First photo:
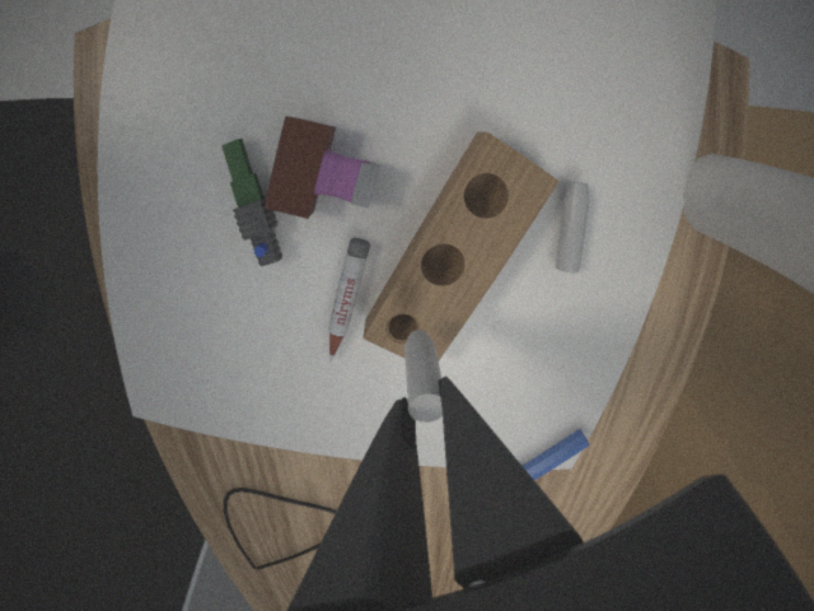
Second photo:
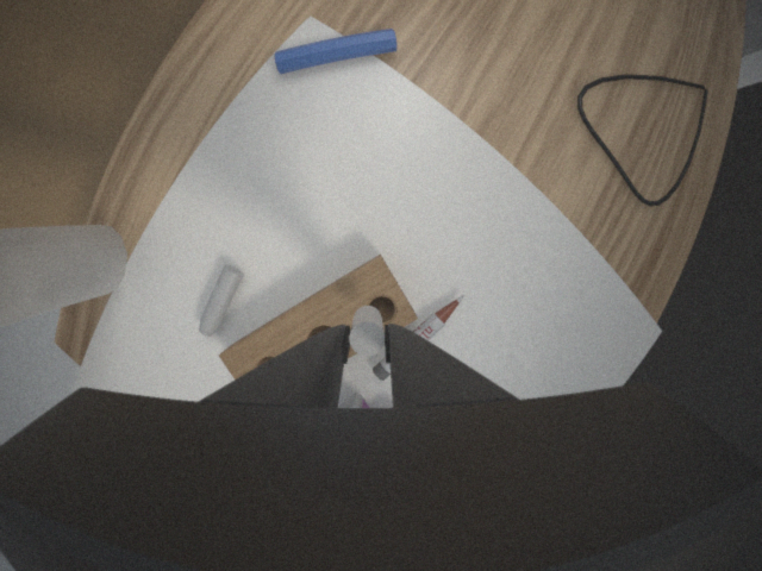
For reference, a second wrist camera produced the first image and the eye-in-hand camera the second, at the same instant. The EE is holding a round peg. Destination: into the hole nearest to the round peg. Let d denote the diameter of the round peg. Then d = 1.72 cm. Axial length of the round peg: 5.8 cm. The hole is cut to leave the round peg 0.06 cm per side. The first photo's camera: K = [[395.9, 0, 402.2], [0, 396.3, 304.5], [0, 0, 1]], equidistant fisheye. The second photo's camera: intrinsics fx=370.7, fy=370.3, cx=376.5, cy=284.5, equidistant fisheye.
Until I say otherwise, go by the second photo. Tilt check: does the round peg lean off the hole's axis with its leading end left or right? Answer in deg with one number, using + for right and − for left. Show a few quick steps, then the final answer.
Leading end at (367, 316)
50 mm back along its center line: (367, 334)
If it were straight, that would be at (365, 338)
The difference has a component of 2.0 px right
At about 1.99 px/mm, that's 2.0 / 1.99 = 1.0 mm
Its back end leans asin(1.0 / 50) = 1° that way, so its leading end points left
Answer: -1
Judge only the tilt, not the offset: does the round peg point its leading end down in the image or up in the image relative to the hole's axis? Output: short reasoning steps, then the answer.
Leading end at (367, 316)
50 mm back along its center line: (367, 334)
If it were straight, that would be at (365, 338)
The difference has a component of 4.0 px up in the image
At about 1.9 px/mm, that's 4.0 / 1.9 = 2.1 mm
Its back end leans asin(2.1 / 50) = 2° that way, so its leading end points down in the image
Answer: down
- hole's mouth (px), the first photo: (403, 328)
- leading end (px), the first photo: (418, 338)
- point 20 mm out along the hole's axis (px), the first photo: (404, 345)
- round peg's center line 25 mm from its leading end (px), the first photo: (422, 364)
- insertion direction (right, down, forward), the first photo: [-0.03, -0.42, 0.91]
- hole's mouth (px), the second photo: (381, 310)
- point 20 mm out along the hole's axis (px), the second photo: (382, 316)
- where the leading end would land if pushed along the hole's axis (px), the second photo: (368, 309)
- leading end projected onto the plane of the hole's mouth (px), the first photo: (416, 322)
